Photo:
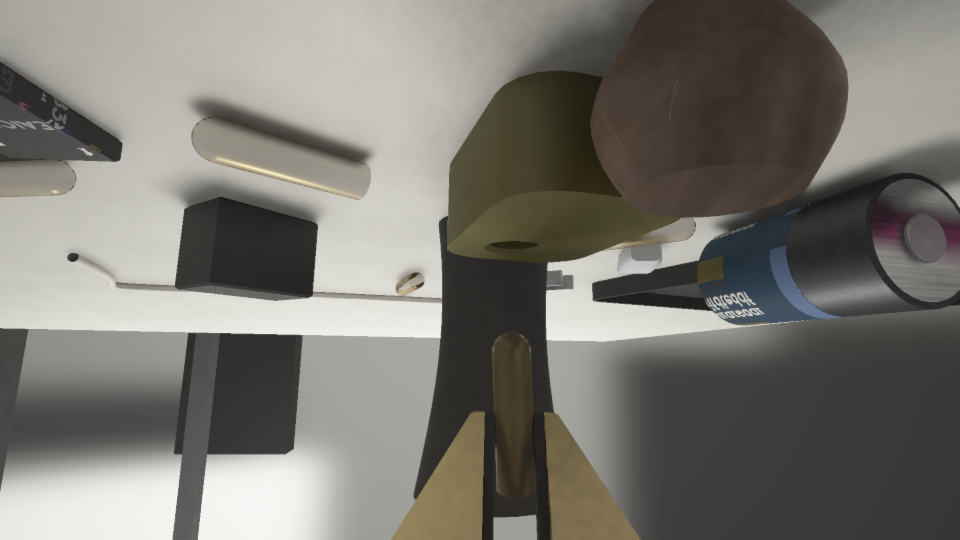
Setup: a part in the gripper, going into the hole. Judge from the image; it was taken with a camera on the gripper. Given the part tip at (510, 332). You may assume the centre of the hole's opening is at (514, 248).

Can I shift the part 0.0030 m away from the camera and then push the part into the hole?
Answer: No. That move goes the wrong way. Tilt the part's tail end 2 degrees left and 10 degrees towards the camera, pivoting on its leading end. Move the part 0.0030 m towards the camera. Then push it straight in.
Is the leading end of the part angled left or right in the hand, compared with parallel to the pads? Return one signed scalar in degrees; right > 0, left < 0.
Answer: -3
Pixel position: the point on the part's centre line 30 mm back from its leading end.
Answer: (515, 461)
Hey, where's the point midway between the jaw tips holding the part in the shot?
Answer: (513, 415)
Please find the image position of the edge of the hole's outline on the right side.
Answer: (539, 248)
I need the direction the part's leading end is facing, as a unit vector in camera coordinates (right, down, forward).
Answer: [-0.03, -1.00, 0.00]
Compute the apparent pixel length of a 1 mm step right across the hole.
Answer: 4.3
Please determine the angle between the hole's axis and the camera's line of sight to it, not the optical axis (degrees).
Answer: 77 degrees
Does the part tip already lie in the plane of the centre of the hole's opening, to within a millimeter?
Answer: No
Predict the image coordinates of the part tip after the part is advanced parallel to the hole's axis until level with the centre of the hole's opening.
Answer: (511, 250)
